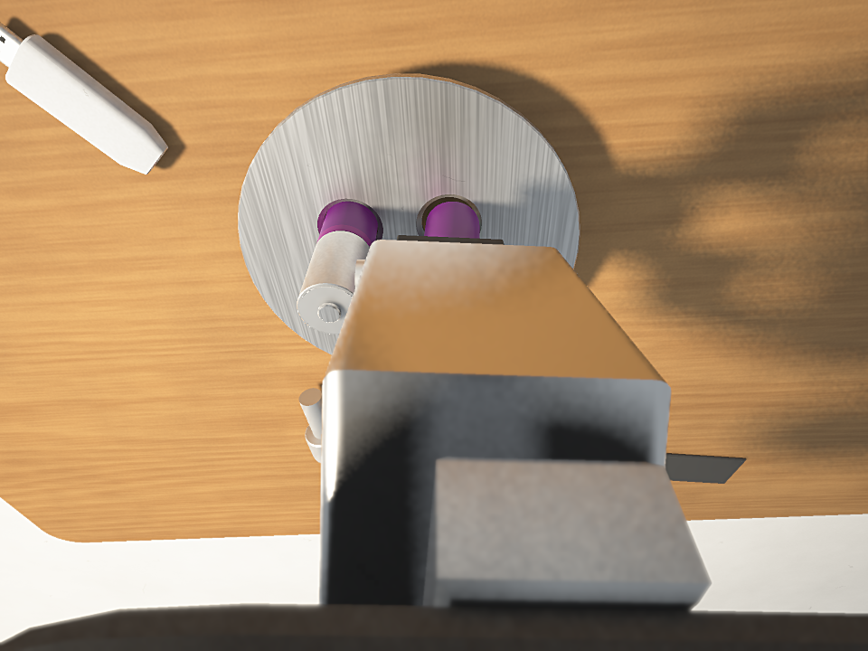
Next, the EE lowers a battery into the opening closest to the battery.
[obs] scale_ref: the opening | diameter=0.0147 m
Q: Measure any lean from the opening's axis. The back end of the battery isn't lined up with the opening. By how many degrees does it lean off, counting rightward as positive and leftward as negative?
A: -4°
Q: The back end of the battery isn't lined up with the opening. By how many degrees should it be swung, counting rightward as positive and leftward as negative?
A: +4°
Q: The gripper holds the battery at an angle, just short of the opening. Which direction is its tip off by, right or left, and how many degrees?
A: Right, 4 degrees
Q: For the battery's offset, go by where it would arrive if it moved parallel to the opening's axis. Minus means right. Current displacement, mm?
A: -1.0 mm
